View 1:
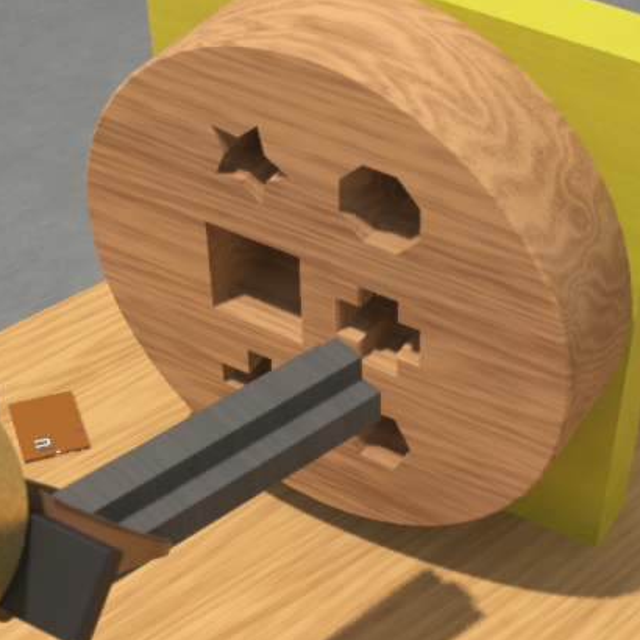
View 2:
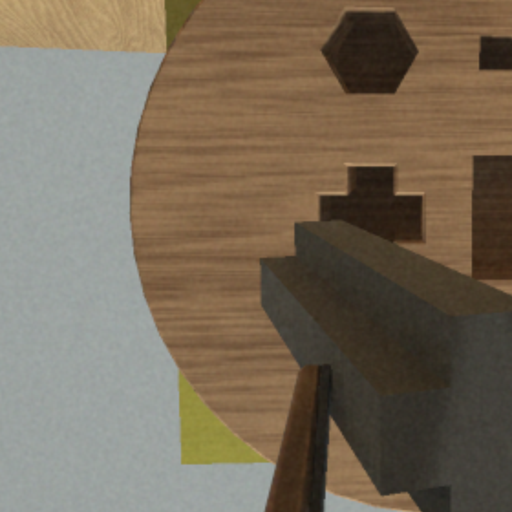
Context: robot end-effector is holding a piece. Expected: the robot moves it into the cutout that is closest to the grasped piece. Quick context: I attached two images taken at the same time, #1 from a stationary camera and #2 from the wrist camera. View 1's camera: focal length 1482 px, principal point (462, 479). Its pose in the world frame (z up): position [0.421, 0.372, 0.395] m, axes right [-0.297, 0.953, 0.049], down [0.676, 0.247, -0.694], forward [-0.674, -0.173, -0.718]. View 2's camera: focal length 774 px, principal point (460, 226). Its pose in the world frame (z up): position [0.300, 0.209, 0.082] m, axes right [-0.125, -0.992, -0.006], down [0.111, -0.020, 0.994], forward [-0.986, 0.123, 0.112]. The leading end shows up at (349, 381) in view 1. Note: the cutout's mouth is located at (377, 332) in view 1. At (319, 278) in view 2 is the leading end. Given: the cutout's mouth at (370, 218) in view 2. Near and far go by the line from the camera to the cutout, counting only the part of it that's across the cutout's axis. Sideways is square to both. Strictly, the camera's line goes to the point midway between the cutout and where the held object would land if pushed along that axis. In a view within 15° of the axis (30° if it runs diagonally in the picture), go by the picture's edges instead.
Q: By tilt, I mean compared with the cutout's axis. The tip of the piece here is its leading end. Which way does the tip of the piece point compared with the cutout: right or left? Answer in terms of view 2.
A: Left
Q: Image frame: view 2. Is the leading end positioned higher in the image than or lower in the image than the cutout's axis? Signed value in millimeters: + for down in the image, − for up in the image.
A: +10
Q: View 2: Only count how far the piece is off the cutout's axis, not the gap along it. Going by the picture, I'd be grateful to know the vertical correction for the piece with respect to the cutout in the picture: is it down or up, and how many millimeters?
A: Up, 10 mm
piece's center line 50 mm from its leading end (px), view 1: (206, 466)
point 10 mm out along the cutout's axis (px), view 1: (360, 351)
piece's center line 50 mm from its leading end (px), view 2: (376, 327)
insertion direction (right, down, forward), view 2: [-0.07, -0.11, 0.99]
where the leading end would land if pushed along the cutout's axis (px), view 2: (333, 256)
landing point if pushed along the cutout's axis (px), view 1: (408, 317)
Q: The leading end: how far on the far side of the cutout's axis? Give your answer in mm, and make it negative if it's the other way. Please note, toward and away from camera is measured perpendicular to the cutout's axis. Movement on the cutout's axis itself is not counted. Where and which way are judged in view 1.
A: -14
